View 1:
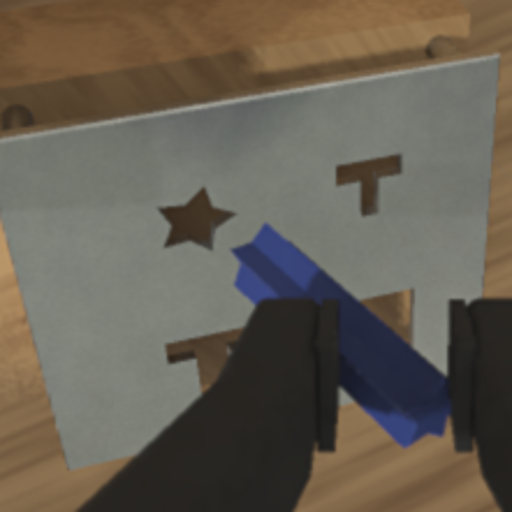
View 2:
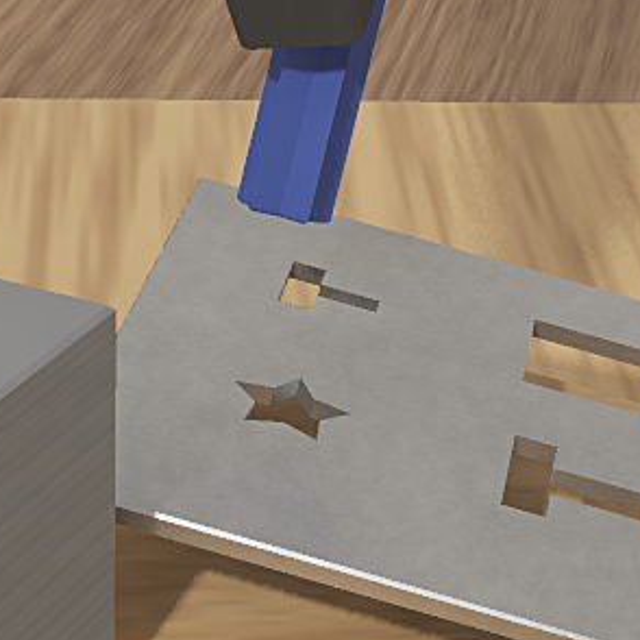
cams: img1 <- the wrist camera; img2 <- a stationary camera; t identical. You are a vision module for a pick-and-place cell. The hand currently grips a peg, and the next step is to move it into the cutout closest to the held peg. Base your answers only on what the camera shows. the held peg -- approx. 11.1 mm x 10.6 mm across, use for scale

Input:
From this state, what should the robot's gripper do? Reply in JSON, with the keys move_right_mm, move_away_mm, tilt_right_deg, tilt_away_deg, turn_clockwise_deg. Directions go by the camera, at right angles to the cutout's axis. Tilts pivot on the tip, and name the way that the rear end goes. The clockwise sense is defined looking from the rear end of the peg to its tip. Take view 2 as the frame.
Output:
{"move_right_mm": 6.3, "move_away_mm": -6.8, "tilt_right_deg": 0, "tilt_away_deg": -19, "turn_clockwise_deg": 0}
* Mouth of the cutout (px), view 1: (195, 221)
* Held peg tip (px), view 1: (257, 254)
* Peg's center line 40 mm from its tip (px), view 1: (420, 402)
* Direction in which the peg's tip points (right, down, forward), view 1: [-0.60, -0.49, 0.63]
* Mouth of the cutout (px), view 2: (289, 406)
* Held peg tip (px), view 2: (281, 214)
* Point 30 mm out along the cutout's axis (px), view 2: (349, 172)
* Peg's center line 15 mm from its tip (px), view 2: (312, 86)
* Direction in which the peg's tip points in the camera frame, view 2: [-0.24, 0.97, 0.08]
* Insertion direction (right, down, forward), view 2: [-0.22, 0.89, 0.40]
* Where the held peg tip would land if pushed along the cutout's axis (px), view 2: (243, 365)
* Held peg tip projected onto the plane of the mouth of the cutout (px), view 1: (229, 182)

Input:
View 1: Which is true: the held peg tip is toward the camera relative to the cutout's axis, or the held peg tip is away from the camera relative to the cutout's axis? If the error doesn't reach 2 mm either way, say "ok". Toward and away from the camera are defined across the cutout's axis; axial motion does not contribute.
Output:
Toward
